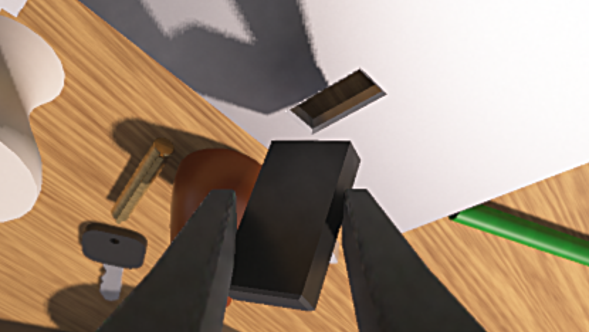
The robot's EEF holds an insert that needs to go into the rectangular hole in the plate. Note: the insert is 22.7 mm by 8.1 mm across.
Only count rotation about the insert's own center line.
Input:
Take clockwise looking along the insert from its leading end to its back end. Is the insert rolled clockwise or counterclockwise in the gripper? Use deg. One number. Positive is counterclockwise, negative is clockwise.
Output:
-24

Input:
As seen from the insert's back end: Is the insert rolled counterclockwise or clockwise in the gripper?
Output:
Counterclockwise

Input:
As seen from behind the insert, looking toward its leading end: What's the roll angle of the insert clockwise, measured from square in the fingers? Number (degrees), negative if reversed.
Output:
-24
